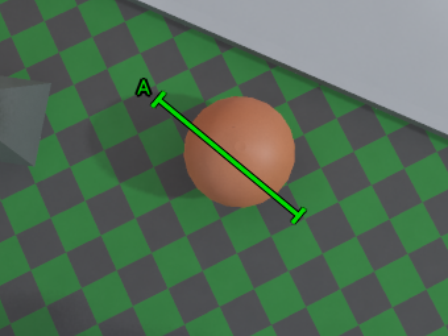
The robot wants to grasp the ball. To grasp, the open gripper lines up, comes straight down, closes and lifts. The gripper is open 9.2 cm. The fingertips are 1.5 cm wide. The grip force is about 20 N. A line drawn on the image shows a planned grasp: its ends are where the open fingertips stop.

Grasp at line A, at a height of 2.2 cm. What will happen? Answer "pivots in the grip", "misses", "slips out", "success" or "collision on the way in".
success
